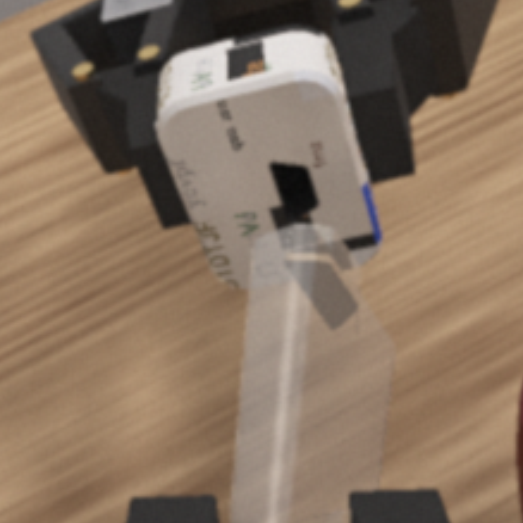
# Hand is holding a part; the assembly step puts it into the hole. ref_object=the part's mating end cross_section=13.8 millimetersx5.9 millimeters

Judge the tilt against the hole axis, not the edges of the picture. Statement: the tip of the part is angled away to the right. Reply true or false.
true
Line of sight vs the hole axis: 40°
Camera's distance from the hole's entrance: 18.2 cm
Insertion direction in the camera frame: [0.05, -0.53, 0.85]
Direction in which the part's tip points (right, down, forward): [0.23, -0.48, 0.85]
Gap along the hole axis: 29.3 mm
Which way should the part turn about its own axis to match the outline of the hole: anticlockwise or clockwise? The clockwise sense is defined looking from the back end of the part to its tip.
Clockwise
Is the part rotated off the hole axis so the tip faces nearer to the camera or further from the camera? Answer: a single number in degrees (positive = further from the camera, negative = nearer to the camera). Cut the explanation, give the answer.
4
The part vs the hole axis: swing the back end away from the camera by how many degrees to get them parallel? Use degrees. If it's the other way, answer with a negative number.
4
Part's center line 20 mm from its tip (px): (319, 353)
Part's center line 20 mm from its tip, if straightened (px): (346, 360)
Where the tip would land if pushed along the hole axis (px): (311, 135)
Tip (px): (329, 253)
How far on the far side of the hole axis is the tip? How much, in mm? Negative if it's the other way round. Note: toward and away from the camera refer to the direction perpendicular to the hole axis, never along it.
-11.7
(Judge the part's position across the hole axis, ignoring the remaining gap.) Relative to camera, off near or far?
Near
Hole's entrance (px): (295, 190)
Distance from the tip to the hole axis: 12.3 mm
